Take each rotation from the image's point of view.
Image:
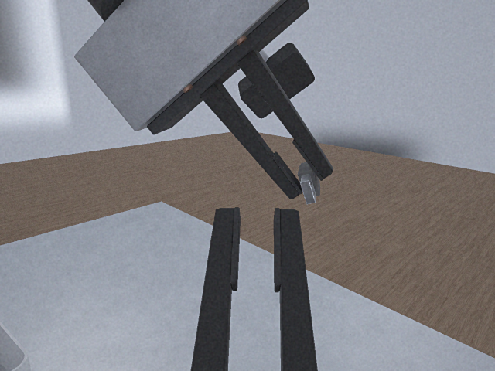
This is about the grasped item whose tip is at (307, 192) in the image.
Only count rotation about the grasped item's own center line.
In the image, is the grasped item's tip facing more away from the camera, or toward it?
Toward
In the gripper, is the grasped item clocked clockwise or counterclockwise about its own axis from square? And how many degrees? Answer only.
Clockwise, 20°
